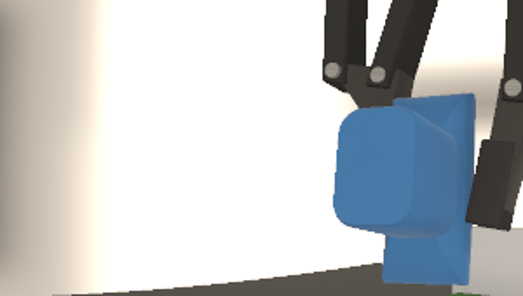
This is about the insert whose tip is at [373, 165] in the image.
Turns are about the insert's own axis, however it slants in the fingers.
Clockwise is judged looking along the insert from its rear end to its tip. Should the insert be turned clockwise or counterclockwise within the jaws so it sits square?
Counterclockwise
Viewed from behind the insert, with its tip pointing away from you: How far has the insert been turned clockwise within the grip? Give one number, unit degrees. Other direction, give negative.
10
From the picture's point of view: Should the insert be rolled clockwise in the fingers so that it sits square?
Yes
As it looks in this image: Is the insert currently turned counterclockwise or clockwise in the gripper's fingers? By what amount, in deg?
10° counterclockwise
